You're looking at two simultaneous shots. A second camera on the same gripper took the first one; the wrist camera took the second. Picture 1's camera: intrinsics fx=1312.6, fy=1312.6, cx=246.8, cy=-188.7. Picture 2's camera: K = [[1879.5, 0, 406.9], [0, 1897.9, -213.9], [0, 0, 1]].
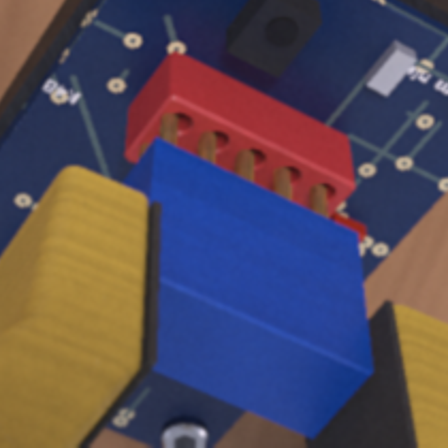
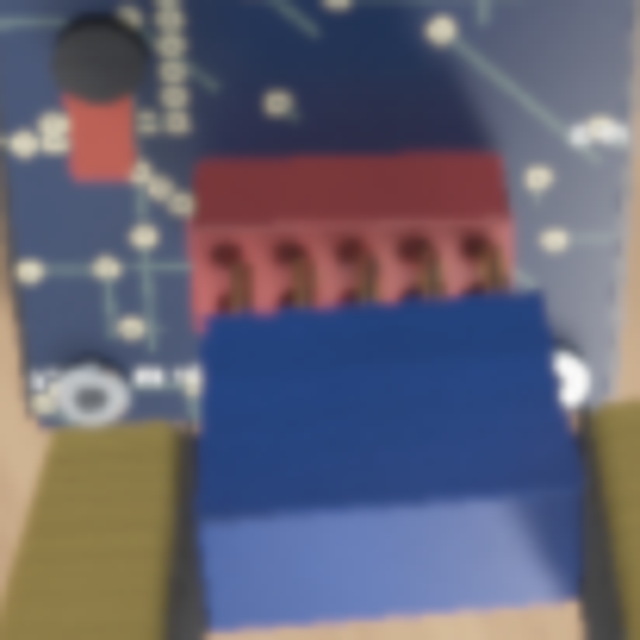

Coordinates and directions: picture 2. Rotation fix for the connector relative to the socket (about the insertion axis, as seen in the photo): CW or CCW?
CW

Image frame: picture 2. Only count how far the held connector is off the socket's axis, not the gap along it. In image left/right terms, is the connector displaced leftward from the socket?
No

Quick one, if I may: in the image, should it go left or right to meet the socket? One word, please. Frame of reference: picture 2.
left

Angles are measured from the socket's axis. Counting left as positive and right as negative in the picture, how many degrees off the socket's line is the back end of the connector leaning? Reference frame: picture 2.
-2°

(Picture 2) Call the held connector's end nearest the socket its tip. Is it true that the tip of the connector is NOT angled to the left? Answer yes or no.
no

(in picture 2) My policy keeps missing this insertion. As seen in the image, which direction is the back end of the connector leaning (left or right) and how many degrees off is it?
Right, 2 degrees
